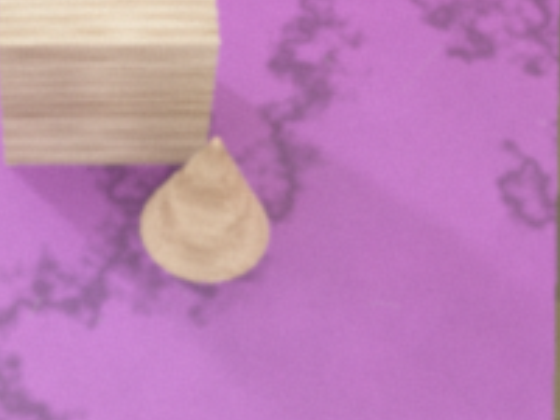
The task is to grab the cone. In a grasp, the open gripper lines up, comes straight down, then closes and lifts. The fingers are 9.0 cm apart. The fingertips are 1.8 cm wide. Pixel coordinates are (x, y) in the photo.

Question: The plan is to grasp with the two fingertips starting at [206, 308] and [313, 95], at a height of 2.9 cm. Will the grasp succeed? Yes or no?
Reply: No
